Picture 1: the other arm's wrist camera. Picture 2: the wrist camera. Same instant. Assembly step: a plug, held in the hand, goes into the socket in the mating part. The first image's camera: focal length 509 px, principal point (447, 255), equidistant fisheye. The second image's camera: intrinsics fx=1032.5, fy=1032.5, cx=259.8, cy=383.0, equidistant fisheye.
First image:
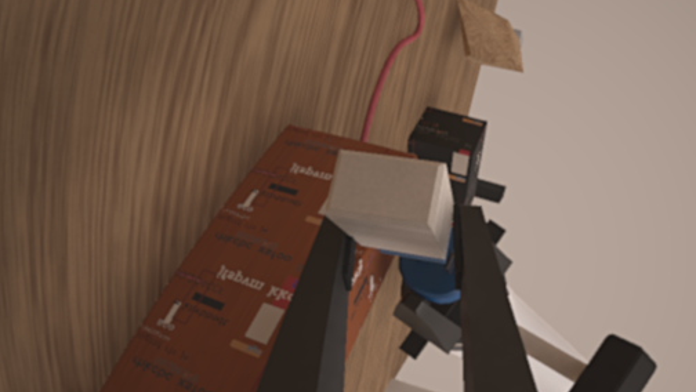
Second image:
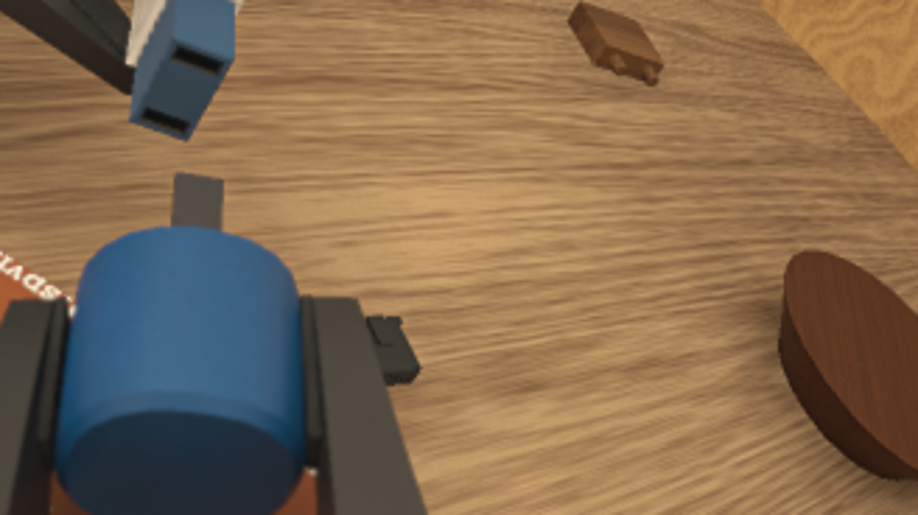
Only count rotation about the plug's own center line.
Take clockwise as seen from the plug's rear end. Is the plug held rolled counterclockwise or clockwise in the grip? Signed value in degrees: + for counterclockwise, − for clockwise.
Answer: -12
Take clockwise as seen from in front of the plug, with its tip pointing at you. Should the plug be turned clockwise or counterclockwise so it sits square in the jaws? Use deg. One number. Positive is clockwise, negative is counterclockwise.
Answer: +12
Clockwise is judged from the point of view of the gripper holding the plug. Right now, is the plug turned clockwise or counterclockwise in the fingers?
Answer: Clockwise
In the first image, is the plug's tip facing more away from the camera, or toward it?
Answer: Toward
